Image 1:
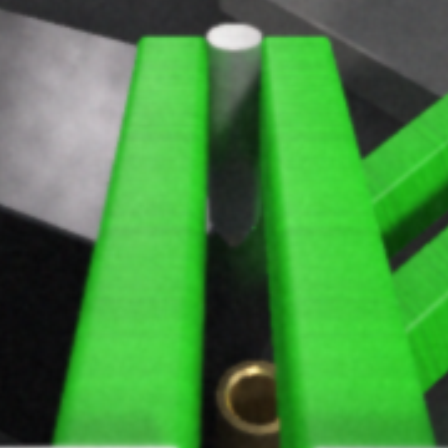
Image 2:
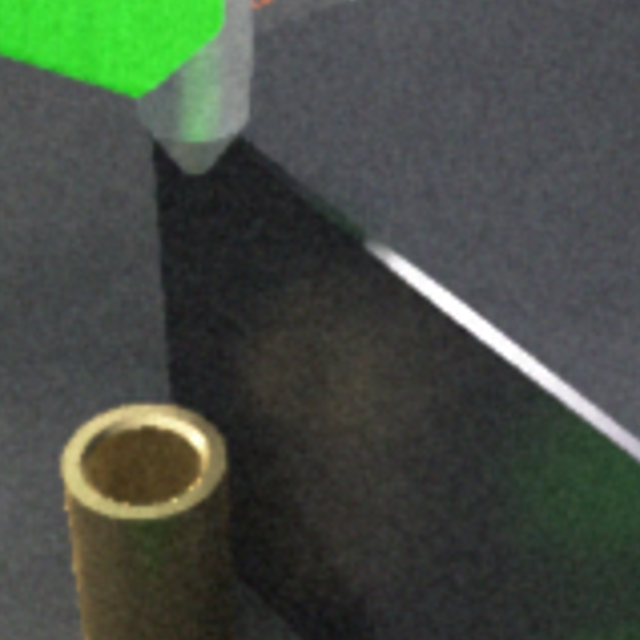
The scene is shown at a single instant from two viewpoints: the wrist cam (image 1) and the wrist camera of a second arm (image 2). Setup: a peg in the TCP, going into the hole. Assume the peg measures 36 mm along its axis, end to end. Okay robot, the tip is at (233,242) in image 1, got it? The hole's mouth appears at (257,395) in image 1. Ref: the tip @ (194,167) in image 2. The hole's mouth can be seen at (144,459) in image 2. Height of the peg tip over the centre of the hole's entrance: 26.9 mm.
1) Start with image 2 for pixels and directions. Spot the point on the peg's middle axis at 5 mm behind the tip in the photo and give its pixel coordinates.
(194,108)

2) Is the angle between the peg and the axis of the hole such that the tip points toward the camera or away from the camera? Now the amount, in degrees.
Toward, 1°

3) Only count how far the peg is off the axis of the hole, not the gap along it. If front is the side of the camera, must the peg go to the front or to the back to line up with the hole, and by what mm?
To the front, 2 mm.

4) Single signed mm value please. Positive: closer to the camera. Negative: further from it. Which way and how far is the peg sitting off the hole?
-2

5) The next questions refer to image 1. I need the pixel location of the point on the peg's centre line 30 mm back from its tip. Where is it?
(234,71)

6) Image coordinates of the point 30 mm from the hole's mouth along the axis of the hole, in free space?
(265,241)

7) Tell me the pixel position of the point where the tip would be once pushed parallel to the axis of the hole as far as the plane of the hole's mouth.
(228,377)

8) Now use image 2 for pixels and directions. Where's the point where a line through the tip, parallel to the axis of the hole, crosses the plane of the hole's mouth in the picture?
(209,436)

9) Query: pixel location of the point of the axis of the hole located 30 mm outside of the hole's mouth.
(118,152)

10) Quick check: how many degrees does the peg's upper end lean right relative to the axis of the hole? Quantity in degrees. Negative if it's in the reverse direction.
2

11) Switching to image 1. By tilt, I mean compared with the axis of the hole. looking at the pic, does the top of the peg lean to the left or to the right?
left

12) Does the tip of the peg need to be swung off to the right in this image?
No.

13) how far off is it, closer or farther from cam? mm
farther, 3 mm

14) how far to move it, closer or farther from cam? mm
closer, 3 mm
